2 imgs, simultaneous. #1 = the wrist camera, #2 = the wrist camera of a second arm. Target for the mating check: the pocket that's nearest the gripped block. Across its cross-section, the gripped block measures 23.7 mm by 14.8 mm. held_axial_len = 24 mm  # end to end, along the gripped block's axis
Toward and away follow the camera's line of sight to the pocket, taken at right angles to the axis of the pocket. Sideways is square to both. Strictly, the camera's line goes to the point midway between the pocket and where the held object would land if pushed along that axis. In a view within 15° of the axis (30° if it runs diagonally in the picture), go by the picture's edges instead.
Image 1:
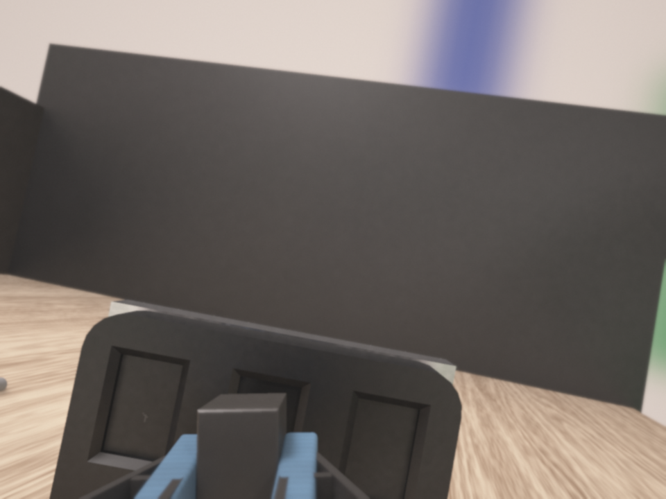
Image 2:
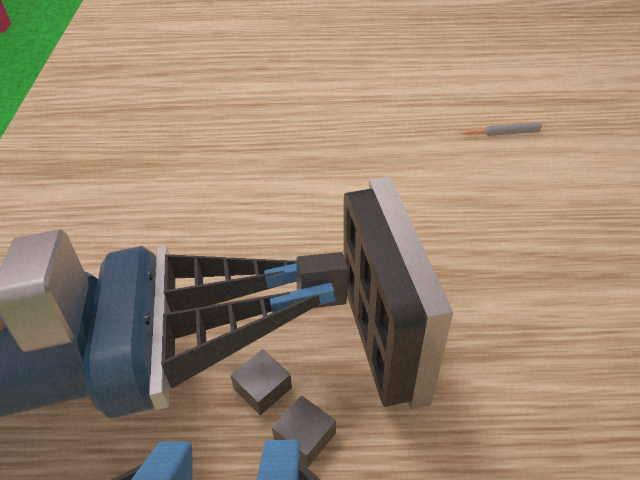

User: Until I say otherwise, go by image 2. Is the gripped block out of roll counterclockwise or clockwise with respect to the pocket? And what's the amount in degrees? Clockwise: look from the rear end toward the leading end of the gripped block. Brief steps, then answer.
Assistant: Across its leading end, its midline runs from (343, 295) to (345, 260)
Matched to the pocket, that would run from (342, 292) to (346, 263)
So it's rolled about 11° counterclockwise
Final answer: counterclockwise, 11°
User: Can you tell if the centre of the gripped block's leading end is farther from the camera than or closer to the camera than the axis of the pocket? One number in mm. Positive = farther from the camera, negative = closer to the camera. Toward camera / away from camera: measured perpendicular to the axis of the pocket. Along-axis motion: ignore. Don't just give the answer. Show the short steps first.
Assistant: Image 2: leading end at (344, 278), pocket at (365, 274)
Image 1: leading end at (253, 447), pocket at (260, 433)
Let g be the gap along the axis, d the offset away from image 2's camera, and s the offset downward in image 2
s ≈ -0.3 mm
In image 2 it looks 11.1 mm out along the axis: 0.98 g + 0.19 d = 11.1
In image 1 it looks 3.4 mm out along the axis: 0.29 g + 0.84 d + 0.46 s = 3.4
Solving: g = 11.3 mm, d = 0.3 mm
Final answer: 0.3
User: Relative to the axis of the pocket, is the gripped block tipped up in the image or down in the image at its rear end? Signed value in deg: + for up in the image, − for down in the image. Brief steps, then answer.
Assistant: Leading end at (344, 278)
20 mm back along its center line: (307, 282)
If it were straight, that would be at (307, 285)
The difference has a component of 2.8 px up in the image
At about 1.92 px/mm, that's 2.8 / 1.92 = 1.5 mm
Its rear end leans asin(1.5 / 20) = 4° that way, so its leading end points down in the image
Final answer: 4
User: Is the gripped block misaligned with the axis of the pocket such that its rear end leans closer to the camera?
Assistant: yes
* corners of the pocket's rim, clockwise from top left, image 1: (239, 377), (301, 389), (282, 488), (219, 477)
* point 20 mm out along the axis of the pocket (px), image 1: (250, 461)
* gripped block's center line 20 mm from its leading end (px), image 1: (240, 471)
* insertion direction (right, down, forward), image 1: [-0.03, 0.05, 1.00]
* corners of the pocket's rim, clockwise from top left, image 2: (361, 248), (370, 270), (368, 300), (360, 278)
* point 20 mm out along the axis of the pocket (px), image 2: (328, 281)
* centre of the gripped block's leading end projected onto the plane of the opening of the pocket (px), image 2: (365, 274)
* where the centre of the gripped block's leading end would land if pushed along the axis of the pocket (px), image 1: (259, 432)
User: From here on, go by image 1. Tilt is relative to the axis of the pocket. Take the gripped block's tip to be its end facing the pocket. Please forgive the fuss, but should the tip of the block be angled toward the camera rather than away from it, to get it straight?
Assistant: Yes
